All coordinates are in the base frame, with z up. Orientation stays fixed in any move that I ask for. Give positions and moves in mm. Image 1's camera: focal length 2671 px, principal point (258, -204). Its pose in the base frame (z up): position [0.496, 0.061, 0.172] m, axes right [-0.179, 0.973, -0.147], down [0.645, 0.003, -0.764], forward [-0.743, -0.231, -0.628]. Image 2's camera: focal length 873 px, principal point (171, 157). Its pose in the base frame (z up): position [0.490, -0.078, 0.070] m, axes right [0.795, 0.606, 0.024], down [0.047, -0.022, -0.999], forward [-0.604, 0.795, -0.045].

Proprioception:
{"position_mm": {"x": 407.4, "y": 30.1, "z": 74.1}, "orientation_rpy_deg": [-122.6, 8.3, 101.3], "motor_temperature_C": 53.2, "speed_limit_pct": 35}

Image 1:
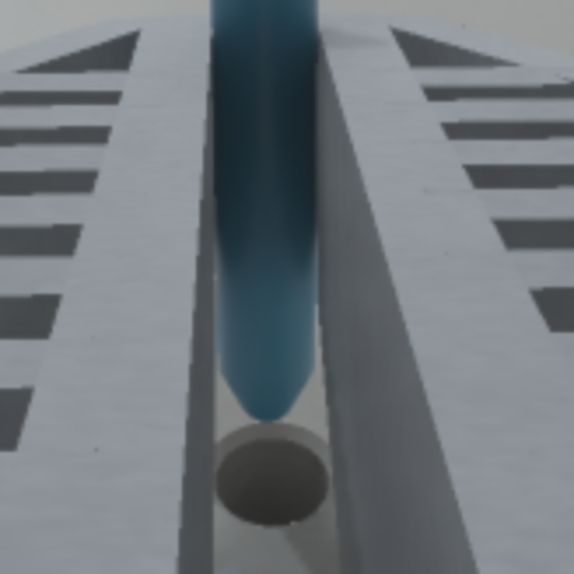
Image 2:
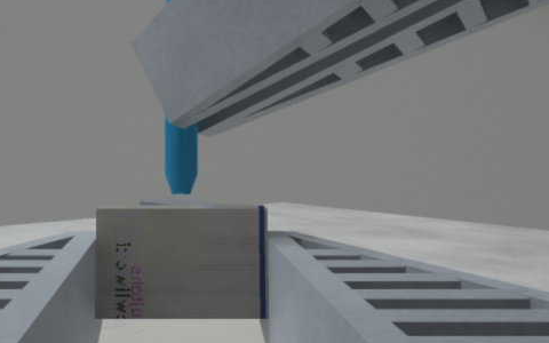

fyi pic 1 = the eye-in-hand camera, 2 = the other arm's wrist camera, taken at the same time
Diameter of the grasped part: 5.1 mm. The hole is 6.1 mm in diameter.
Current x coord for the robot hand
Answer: 407.4 mm
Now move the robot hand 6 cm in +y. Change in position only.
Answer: {"x": 0.0, "y": 60.0, "z": 0.0}
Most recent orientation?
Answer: [-122.6, 8.3, 101.3]
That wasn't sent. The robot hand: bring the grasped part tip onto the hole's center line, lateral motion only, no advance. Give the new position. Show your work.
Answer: Now at {"x": 407.4, "y": 30.1, "z": 74.1}
Move by {"x": 2.9, "y": 0.8, "z": 0.3}
x: 407.4 + 2.9 = 410.3
y: 30.1 + 0.8 = 30.9
z: 74.1 + 0.3 = 74.4
Final answer: {"x": 410.3, "y": 30.9, "z": 74.4}
